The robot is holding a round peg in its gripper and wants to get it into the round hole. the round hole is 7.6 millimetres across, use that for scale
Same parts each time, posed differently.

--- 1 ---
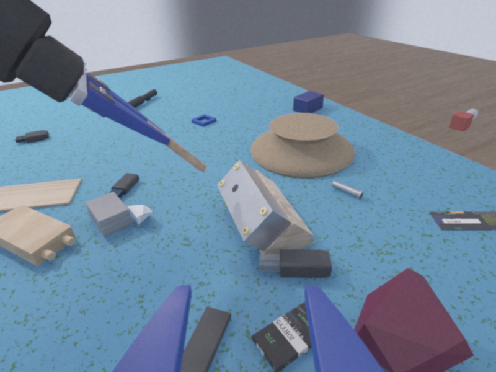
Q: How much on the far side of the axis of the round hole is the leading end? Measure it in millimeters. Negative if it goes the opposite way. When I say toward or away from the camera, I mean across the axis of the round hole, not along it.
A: 6.7
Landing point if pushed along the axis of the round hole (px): [231, 186]

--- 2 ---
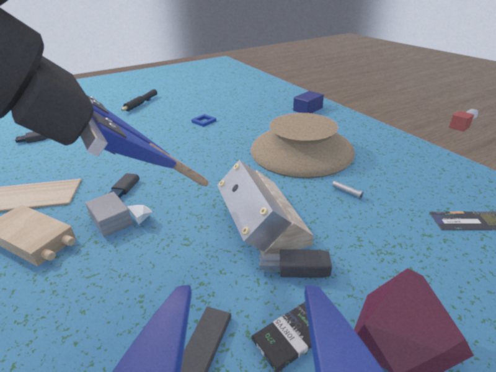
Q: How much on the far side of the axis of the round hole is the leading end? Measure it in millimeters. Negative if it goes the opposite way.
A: 1.1
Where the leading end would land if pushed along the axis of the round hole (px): [228, 197]

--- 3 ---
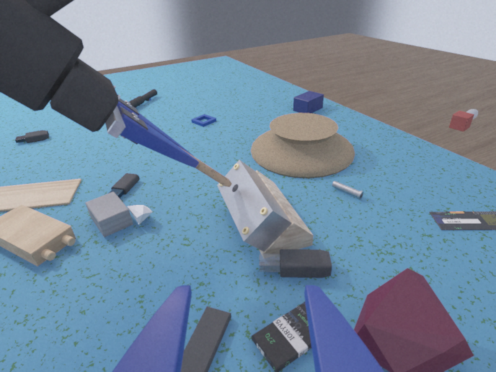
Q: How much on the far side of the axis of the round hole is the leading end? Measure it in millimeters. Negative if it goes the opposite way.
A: 0.0
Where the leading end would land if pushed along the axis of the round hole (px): [235, 188]

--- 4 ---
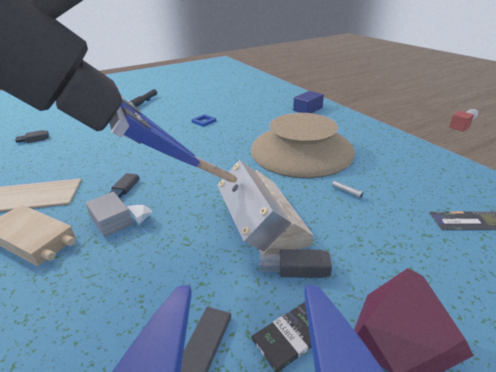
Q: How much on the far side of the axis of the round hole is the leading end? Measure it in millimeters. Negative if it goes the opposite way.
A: -1.1
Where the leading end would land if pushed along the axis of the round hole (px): [239, 182]

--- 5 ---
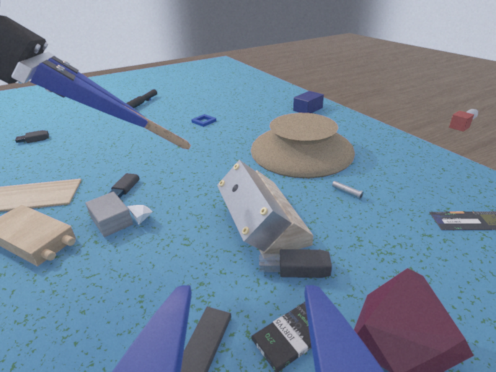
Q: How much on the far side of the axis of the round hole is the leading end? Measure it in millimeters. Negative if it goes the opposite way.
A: 8.6
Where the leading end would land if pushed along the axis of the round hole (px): [235, 177]

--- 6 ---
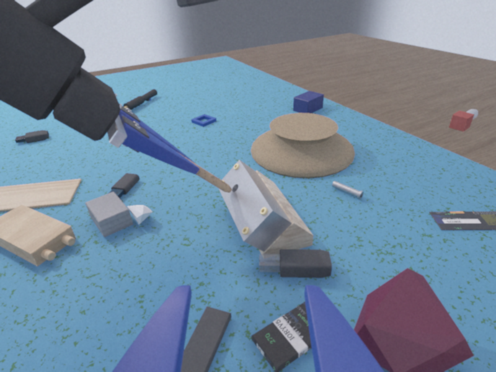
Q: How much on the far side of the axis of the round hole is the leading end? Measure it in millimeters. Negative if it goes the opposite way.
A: 0.9
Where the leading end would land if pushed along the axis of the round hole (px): [232, 191]

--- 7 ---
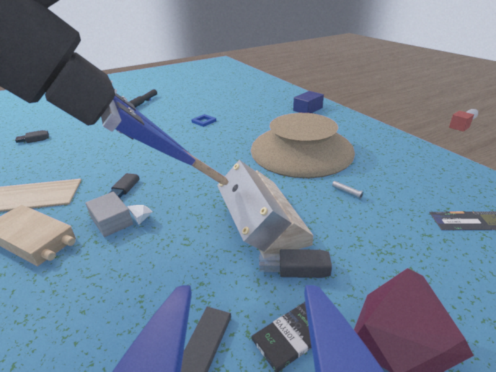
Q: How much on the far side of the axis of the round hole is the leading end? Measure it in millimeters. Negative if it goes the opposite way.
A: 0.1
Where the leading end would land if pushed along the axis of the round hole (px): [235, 188]

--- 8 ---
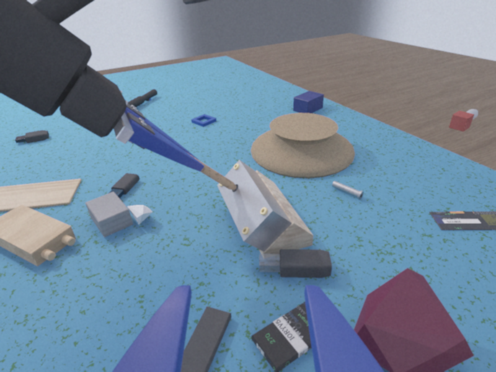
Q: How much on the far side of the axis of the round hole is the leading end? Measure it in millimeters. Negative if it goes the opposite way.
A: -0.1
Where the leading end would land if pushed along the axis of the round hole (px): [235, 188]
